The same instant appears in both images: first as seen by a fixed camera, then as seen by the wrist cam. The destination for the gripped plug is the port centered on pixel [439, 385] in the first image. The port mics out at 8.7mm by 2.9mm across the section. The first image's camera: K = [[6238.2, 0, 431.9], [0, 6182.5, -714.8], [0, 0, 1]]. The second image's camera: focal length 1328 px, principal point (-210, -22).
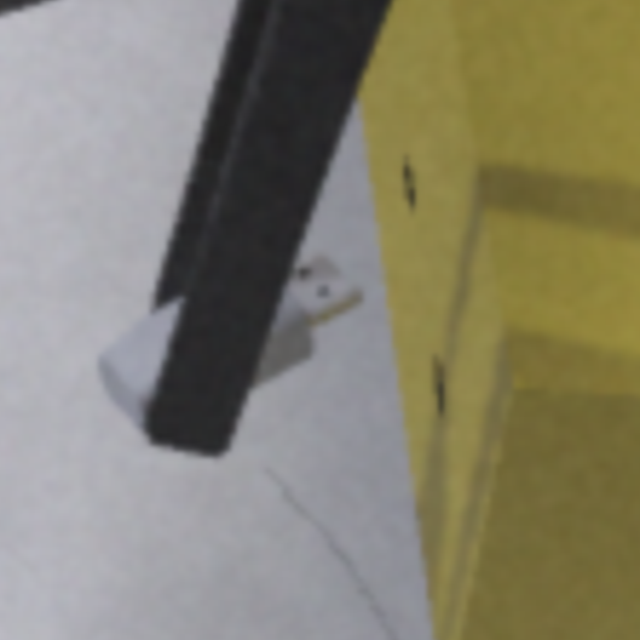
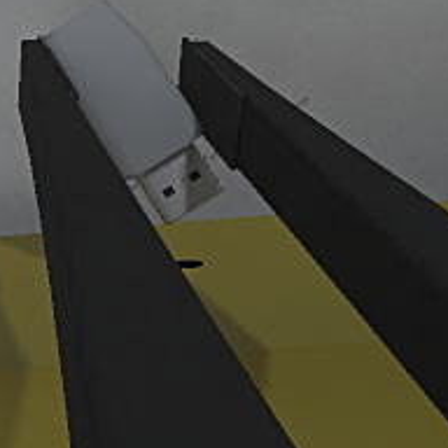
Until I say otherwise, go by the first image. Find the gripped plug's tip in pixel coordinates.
(342, 277)
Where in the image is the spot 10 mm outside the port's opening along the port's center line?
(345, 379)
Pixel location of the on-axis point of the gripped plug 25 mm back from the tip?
(136, 386)
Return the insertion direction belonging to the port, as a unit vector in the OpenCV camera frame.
[0.98, 0.09, 0.16]
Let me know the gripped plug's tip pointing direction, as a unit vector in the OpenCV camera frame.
[0.84, -0.39, 0.39]
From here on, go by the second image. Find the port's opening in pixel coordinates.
(169, 265)
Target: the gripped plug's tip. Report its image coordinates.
(195, 207)
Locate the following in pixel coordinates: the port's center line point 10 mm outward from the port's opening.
(165, 192)
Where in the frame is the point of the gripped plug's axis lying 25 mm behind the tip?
(79, 31)
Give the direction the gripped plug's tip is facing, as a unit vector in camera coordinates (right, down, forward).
[0.52, 0.84, -0.17]
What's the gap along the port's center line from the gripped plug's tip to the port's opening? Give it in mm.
12 mm
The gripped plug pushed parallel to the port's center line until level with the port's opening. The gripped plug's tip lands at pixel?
(199, 305)
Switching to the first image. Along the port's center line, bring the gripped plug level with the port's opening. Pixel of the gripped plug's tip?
(459, 285)
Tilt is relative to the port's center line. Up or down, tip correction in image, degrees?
Down 30°
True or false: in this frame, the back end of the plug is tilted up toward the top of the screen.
False
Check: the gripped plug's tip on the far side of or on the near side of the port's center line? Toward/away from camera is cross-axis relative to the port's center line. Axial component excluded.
near side
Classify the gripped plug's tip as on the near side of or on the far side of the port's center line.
near side
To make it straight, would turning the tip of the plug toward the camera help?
Yes
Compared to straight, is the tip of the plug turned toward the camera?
No
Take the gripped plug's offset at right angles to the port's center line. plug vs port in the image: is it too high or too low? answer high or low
high
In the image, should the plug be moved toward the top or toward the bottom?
Bottom
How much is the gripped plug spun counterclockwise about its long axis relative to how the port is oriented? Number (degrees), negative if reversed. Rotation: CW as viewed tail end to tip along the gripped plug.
+1
